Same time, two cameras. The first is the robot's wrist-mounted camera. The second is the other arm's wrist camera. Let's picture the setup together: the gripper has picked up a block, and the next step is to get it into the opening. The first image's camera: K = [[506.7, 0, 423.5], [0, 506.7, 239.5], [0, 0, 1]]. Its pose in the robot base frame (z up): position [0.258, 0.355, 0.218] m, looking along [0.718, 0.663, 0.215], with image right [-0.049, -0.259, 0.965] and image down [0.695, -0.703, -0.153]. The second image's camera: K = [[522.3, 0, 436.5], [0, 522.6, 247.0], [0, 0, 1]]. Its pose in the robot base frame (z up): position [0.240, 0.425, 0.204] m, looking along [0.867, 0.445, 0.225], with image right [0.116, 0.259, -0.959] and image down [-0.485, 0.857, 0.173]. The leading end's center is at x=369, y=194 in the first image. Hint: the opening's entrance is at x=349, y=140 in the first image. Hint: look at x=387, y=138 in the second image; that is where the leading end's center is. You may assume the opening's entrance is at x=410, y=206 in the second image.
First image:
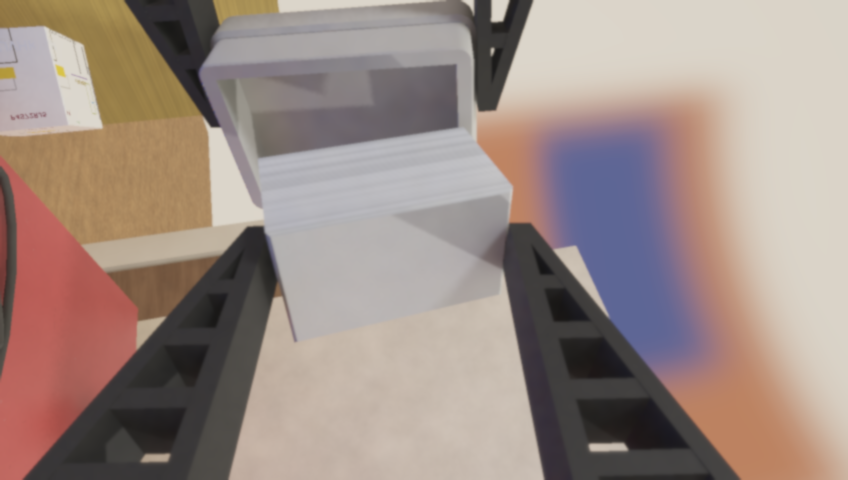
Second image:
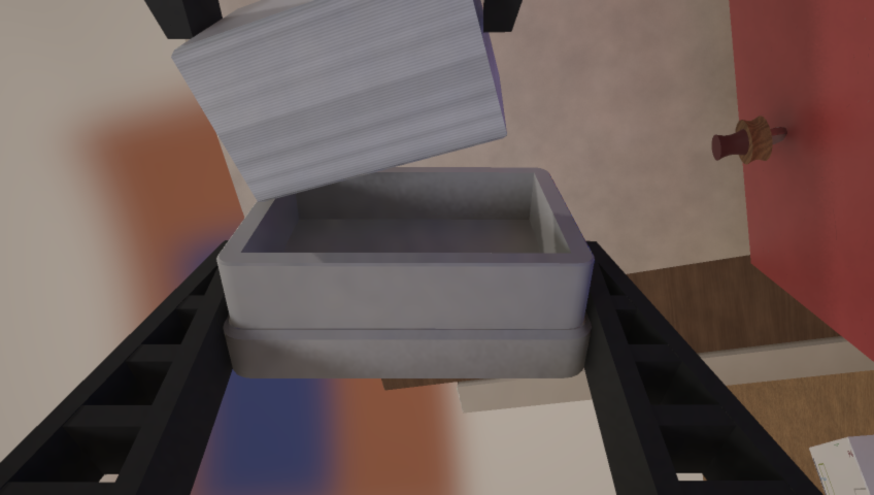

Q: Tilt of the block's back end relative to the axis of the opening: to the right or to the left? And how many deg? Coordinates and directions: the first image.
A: Right, 15 deg
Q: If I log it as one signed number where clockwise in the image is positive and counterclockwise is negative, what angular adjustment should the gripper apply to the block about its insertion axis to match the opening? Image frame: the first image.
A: -5°
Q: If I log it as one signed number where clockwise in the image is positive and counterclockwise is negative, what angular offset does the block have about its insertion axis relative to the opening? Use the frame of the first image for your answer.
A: 5°
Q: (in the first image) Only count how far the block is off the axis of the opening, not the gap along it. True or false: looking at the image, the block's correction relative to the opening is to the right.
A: False
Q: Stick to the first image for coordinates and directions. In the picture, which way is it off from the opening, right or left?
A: right
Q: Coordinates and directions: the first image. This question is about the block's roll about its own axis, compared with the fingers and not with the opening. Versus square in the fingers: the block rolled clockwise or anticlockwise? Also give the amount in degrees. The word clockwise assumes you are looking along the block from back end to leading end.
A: Anticlockwise, 1 deg
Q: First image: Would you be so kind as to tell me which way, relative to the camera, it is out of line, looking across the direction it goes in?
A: Away from the camera
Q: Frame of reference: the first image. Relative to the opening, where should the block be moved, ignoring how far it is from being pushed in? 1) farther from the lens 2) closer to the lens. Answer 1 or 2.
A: 2
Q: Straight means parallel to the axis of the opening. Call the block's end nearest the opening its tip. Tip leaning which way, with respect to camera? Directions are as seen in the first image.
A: Away from the camera.
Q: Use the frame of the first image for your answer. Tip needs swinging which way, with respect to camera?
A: Toward the camera.
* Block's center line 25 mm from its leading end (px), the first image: x=395, y=257
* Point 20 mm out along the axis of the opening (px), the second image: x=408, y=103
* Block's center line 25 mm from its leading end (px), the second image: x=336, y=10
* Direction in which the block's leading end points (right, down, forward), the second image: [0.30, 0.77, 0.56]
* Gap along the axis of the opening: 10.9 mm
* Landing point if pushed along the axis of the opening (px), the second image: x=389, y=188
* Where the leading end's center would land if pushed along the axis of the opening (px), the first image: x=373, y=167
